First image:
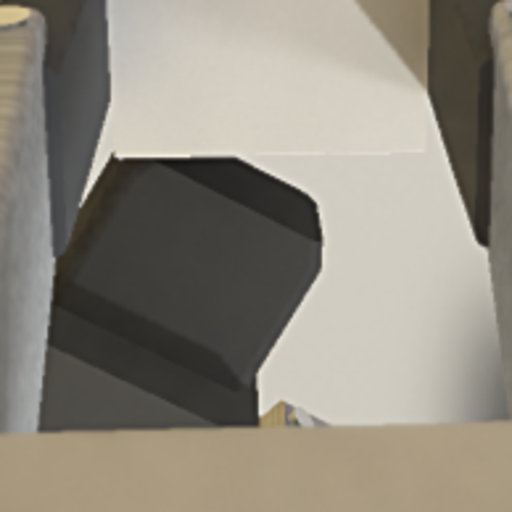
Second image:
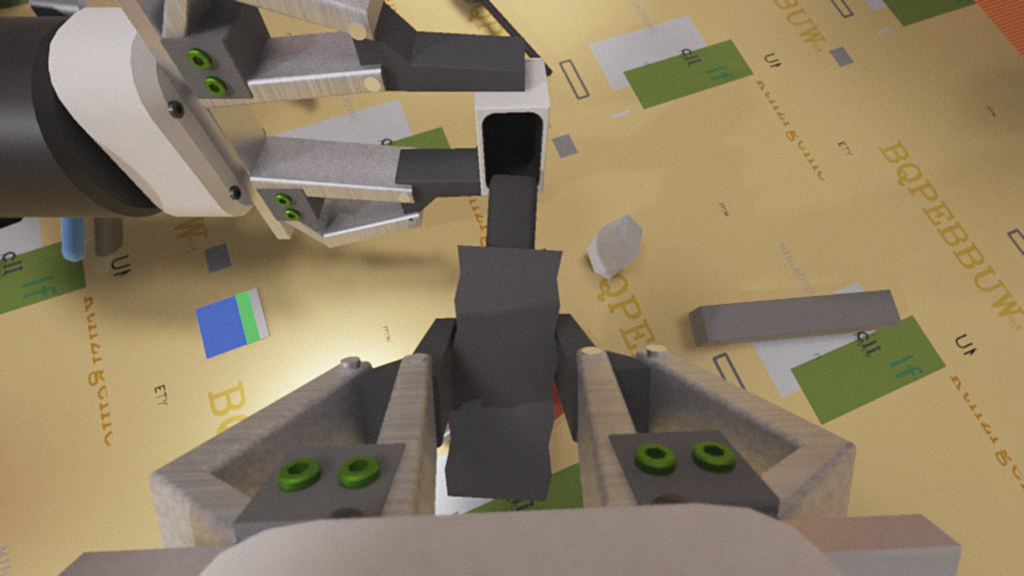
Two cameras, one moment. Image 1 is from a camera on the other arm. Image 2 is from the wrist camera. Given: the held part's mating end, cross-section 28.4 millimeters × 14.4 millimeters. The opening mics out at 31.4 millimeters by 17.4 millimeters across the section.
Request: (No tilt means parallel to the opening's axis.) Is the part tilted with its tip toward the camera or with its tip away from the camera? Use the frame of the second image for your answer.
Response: It's tilted 30.6° with its tip toward the camera.
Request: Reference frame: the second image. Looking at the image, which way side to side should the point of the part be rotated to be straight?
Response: Left
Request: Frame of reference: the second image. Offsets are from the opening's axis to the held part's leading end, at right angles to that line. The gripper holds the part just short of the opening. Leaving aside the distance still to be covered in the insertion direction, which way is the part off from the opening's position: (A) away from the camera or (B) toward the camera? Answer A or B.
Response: A
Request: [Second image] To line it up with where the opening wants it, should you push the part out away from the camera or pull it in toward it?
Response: Pull in
